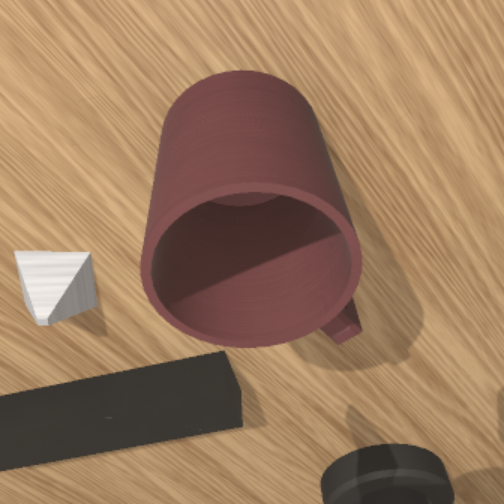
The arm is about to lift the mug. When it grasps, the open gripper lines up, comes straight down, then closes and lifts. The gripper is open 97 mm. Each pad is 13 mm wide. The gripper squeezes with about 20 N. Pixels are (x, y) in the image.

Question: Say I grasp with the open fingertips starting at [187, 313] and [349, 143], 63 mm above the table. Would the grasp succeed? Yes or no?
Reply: Yes
